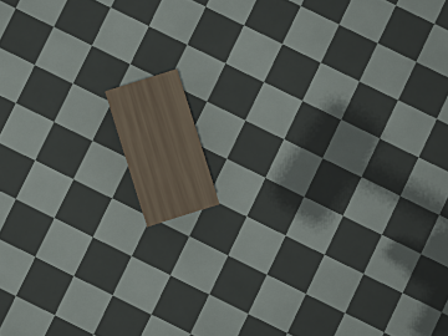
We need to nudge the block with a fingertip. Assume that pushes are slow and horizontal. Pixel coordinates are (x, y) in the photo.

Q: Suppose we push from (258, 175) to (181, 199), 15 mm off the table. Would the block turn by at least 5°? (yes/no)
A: yes
